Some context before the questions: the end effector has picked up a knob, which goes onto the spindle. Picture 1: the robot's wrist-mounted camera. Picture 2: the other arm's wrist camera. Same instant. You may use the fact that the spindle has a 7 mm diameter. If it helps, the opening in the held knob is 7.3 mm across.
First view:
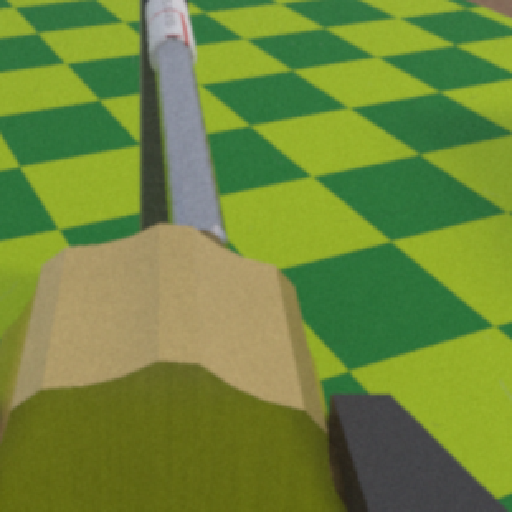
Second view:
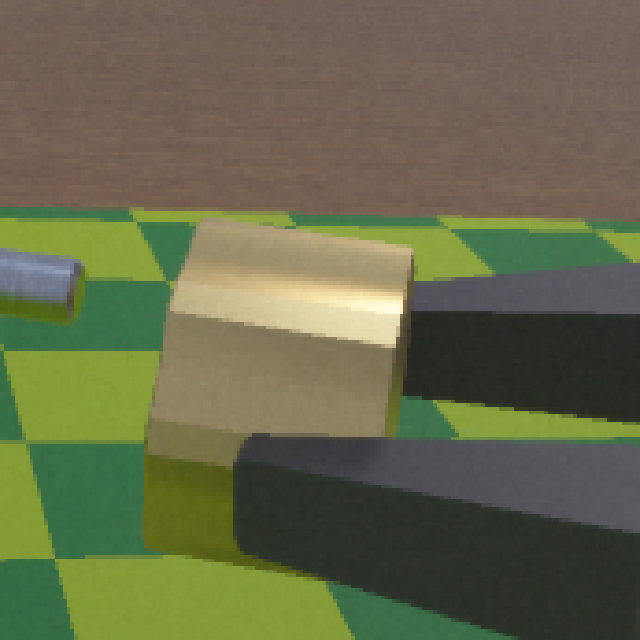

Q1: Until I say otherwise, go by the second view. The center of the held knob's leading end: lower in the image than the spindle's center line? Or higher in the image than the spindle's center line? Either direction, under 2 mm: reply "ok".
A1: lower
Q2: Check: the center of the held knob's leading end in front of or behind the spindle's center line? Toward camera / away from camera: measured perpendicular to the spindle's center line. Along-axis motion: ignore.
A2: in front
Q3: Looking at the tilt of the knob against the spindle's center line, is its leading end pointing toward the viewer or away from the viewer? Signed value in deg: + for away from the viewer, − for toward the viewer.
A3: +2
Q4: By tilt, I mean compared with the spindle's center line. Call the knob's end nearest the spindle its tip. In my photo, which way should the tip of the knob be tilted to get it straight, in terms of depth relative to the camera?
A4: Toward the camera
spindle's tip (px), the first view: x=200, y=249
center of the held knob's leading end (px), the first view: x=158, y=358
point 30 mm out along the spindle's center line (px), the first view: x=225, y=426
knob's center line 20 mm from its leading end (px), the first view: x=157, y=500
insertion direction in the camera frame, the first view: [-0.06, -0.39, 0.92]
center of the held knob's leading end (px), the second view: x=181, y=383
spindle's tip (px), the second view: x=80, y=292
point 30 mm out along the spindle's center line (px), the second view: x=358, y=332
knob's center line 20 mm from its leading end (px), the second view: x=371, y=414
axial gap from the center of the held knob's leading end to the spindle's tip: 1.25 cm
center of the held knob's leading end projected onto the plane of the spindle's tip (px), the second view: x=63, y=366
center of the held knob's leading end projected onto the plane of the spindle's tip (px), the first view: x=155, y=292
